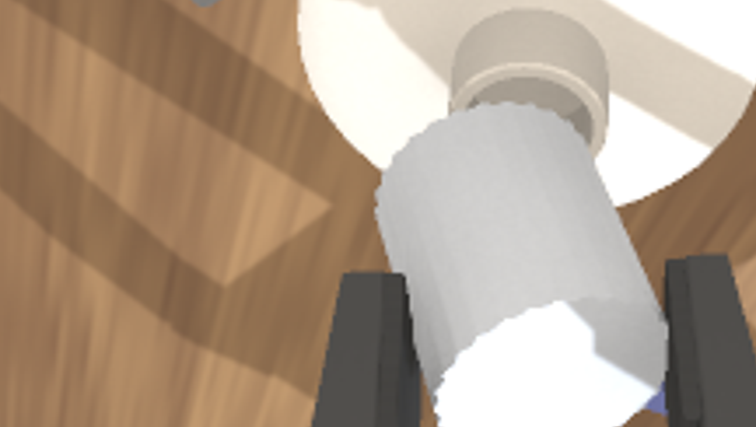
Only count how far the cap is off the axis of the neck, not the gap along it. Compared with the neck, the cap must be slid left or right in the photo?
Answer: Right
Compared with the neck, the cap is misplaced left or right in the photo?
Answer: Left
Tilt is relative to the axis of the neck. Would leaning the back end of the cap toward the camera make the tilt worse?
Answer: Yes
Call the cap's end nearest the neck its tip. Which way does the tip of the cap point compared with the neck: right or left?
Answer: Left
